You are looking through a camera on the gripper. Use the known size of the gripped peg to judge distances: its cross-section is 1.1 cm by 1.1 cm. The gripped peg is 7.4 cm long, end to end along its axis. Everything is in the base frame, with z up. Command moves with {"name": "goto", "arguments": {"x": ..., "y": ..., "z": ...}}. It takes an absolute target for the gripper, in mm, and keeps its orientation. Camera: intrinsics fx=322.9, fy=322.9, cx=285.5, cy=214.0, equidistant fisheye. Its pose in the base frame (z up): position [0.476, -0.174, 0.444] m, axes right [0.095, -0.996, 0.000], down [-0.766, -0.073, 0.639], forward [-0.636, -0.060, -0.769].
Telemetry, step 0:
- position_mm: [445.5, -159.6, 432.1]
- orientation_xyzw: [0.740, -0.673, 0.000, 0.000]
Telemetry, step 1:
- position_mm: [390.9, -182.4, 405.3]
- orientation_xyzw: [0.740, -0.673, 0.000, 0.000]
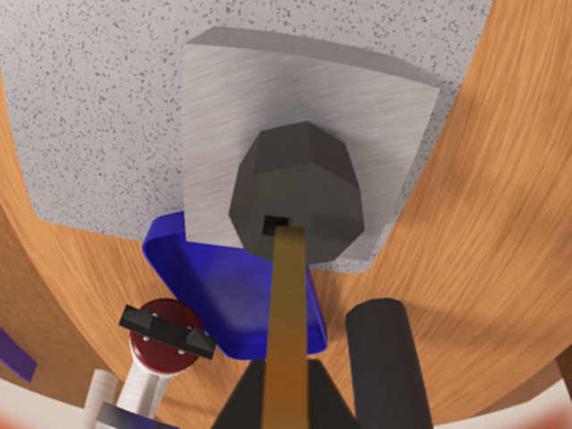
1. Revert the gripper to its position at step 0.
{"name": "goto", "arguments": {"x": 445.5, "y": -159.6, "z": 432.1}}

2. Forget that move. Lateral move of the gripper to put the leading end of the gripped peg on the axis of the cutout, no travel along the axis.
{"name": "goto", "arguments": {"x": 383.8, "y": -177.5, "z": 405.3}}

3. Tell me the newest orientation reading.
[0.740, -0.673, 0.000, 0.000]

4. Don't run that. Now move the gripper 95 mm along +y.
{"name": "goto", "arguments": {"x": 390.9, "y": -87.4, "z": 405.3}}
